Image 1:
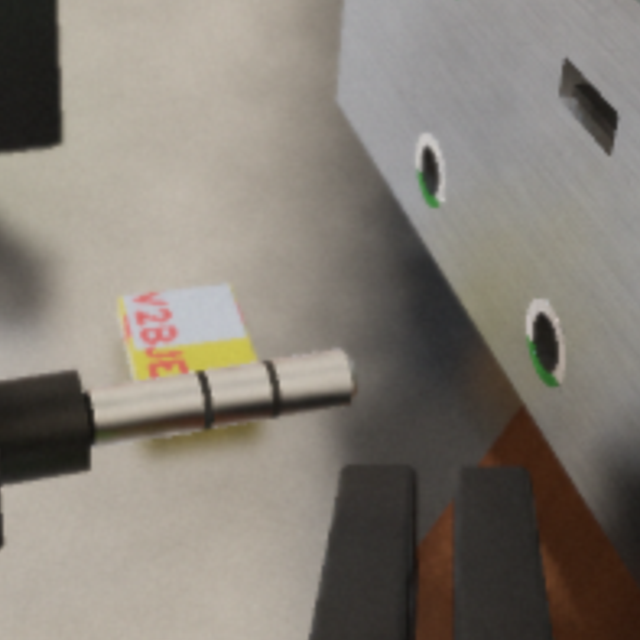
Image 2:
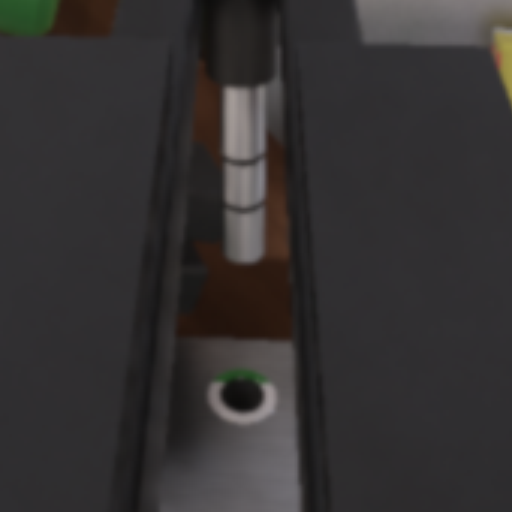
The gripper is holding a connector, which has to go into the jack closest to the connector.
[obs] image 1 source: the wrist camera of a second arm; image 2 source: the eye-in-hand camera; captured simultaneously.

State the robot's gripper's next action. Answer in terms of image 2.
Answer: Move the connector 1 mm closer to the camera. Then guide it straight in.

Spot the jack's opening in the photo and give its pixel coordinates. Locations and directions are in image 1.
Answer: (545, 342)

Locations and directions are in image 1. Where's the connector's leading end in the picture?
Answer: (351, 376)

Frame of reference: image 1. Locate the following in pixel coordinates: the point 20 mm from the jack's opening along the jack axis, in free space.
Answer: (382, 369)

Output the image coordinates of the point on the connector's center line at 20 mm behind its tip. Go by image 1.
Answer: (174, 404)

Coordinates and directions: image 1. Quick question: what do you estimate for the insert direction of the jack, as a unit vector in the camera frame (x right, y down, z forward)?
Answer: [0.95, -0.11, 0.28]

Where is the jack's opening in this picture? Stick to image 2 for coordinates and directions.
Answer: (242, 395)

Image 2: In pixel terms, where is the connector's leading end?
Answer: (243, 254)

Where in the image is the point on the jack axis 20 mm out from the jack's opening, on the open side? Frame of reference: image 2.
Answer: (241, 278)

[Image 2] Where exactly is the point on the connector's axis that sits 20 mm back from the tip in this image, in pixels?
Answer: (241, 131)

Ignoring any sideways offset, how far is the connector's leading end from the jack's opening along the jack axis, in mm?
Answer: 24 mm

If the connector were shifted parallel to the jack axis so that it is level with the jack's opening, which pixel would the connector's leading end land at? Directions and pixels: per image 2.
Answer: (244, 392)

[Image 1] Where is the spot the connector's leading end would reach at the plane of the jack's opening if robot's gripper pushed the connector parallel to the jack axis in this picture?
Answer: (543, 345)
